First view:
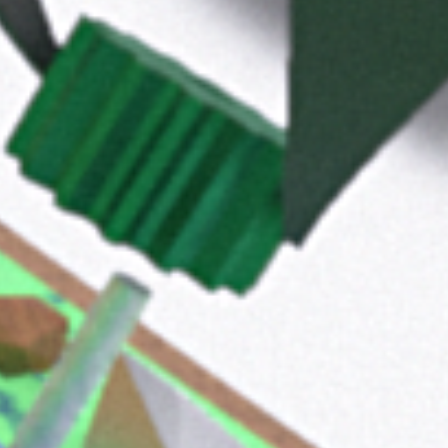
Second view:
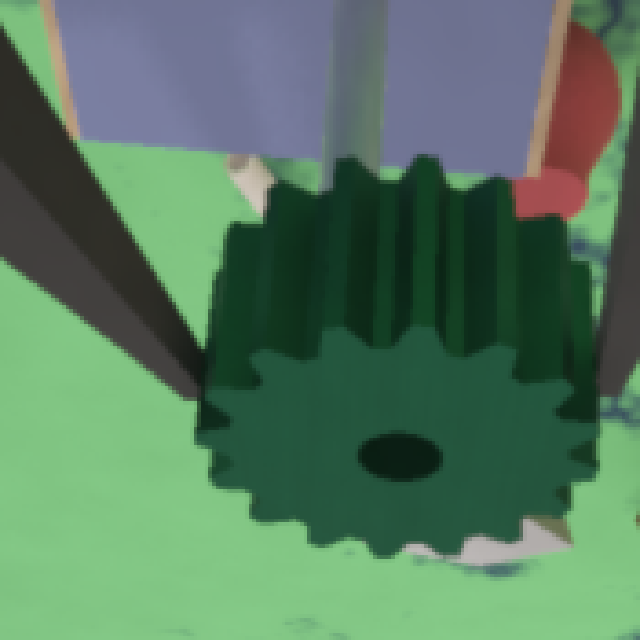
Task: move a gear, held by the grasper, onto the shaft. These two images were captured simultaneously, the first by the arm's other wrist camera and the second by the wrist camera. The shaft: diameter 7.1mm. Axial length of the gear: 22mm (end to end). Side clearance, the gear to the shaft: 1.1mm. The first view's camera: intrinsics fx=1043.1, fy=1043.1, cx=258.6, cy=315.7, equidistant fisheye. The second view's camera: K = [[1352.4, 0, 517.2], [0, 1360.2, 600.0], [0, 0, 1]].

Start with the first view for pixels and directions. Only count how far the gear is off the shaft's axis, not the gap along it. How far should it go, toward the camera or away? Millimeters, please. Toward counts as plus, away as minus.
+5.2 mm
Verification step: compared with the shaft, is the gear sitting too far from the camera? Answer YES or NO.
YES
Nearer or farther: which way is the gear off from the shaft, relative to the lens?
Farther
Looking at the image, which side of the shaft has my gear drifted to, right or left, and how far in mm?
Left, 5.7 mm
